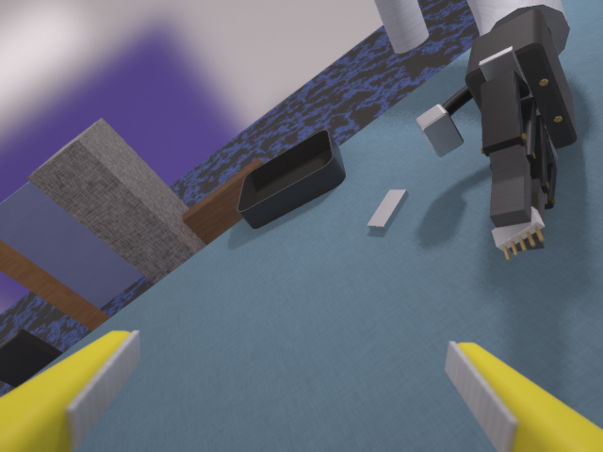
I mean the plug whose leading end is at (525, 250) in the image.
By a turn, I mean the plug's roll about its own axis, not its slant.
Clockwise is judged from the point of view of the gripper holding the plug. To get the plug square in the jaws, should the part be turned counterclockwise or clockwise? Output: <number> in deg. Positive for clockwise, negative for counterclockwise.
-20
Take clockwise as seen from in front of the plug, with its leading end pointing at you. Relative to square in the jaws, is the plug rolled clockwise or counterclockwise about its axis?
Counterclockwise
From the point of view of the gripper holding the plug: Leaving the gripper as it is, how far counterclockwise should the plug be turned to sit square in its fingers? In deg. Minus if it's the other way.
20
